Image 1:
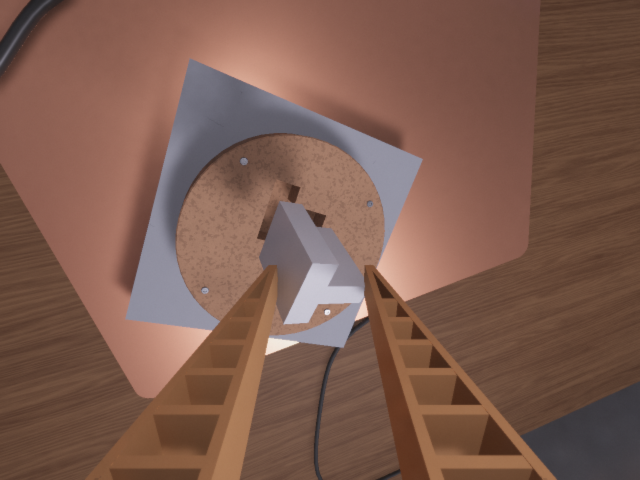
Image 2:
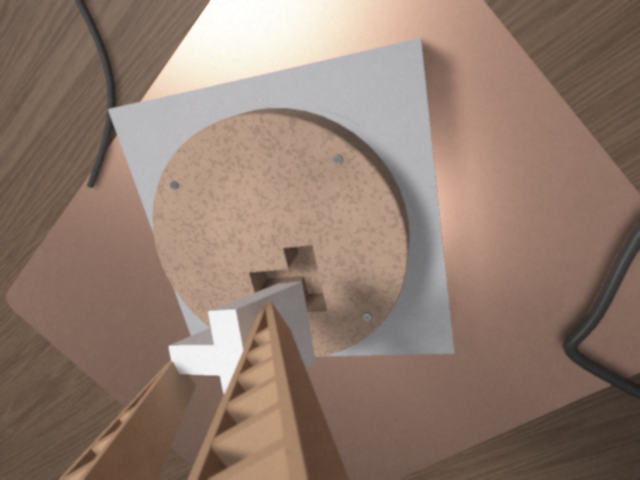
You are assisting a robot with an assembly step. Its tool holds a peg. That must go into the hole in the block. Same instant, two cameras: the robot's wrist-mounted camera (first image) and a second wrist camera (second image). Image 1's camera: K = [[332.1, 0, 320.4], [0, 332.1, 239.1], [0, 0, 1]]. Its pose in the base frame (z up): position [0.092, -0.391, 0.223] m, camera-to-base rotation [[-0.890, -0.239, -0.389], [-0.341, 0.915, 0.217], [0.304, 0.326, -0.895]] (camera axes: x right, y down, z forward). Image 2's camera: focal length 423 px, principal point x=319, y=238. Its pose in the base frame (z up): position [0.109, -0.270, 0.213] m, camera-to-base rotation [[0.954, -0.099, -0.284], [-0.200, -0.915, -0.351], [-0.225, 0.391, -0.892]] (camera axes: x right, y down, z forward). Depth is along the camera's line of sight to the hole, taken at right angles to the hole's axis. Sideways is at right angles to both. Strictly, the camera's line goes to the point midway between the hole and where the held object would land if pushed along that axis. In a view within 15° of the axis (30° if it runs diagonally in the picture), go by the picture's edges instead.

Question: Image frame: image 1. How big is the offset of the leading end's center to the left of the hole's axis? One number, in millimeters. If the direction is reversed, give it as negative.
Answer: 6.2

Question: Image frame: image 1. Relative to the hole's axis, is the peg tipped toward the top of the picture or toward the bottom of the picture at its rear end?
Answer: down

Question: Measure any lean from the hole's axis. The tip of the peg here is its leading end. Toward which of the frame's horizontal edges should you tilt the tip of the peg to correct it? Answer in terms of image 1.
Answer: Toward the bottom edge

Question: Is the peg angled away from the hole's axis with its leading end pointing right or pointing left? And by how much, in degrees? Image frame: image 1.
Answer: left, 5°

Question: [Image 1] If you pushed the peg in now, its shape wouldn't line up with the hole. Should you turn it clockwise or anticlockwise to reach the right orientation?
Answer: Turn it clockwise.

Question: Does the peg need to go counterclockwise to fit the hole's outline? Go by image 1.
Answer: No

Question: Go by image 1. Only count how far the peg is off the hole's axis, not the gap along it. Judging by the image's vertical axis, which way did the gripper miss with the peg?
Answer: Up

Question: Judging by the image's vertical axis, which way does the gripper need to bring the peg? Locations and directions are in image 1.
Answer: Down
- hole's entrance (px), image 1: x=295, y=217
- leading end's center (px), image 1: x=299, y=233
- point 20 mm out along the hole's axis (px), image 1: x=304, y=228
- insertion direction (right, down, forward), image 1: [-0.30, -0.33, 0.90]
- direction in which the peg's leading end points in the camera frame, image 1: [-0.37, -0.62, 0.69]
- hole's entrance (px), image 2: x=285, y=281
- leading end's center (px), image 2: x=275, y=323
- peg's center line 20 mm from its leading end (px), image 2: x=244, y=339
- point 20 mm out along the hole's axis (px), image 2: x=271, y=304
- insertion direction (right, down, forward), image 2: [0.23, -0.39, 0.89]
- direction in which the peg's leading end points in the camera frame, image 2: [0.47, -0.12, 0.88]
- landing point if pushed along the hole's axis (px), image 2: x=298, y=281
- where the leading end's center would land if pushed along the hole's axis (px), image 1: x=284, y=214

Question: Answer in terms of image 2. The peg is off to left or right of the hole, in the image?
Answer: Right
